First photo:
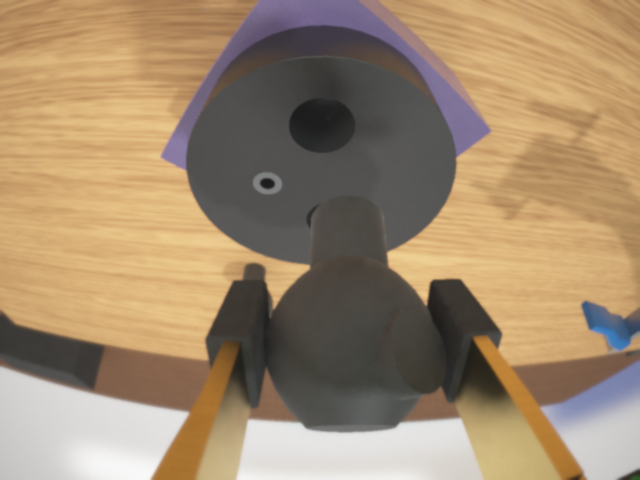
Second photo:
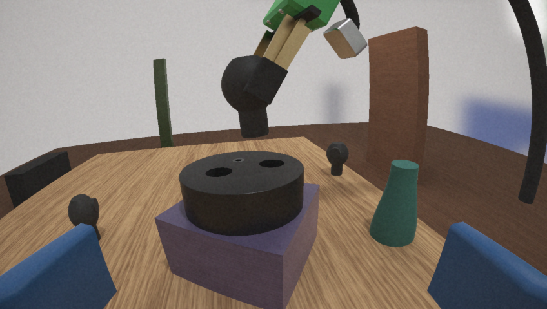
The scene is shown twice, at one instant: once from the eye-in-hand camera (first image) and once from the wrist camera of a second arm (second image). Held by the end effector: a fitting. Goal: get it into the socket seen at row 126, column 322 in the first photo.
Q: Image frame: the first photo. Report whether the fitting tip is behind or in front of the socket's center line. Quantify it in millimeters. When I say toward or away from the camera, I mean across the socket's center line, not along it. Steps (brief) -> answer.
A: The first photo: tip at (347, 218), socket at (322, 126)
The second photo: tip at (255, 134), socket at (271, 163)
Let g be the gap along the axis, d the offset away from the first photo's camera, and s the offset to the right in the first photo
s ≈ 7.6 mm
In the first photo it looks 30.5 mm out along the axis: 0.54 g + 0.84 d - 0.04 s = 30.5
In the second photo it looks 25.2 mm out along the axis: 0.95 g - 0.11 d - 0.3 s = 25.2
Solving: g = 30.9 mm, d = 16.8 mm
Answer: Behind, 16.8 mm
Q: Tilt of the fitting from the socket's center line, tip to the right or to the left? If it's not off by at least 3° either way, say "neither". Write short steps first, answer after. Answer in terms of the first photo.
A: Tip at (347, 218)
50 mm back along its center line: (350, 366)
If it were straight, that would be at (355, 362)
The difference has a component of 4.1 px to the left
At about 3.8 px/mm, that's 4.1 / 3.8 = 1.1 mm
Its tail end leans asin(1.1 / 50) = 1° that way, so its tip points to the right
Answer: neither
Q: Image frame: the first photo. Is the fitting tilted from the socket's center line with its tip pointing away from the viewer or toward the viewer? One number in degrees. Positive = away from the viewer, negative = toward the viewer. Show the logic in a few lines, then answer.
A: Tip at (347, 218)
50 mm back along its center line: (350, 366)
If it were straight, that would be at (355, 362)
The difference has a component of 4.7 px away from the viewer
At about 1.26 px/mm, that's 4.7 / 1.26 = 3.7 mm
Its tail end leans asin(3.7 / 50) = 4° that way, so its tip points toward the viewer
Answer: -4
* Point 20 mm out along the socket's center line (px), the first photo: (322, 159)
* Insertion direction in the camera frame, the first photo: [0.00, -0.77, 0.64]
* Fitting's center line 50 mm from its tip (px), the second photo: (248, 77)
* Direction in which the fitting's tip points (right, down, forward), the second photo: [0.12, 0.95, 0.29]
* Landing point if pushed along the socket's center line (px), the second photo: (257, 168)
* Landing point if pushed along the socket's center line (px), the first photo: (343, 161)
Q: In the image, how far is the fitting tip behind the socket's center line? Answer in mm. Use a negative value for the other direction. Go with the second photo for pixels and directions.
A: -12.5
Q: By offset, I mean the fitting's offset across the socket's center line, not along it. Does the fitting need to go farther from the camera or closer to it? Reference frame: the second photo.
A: Farther from the camera, by 12.5 mm.
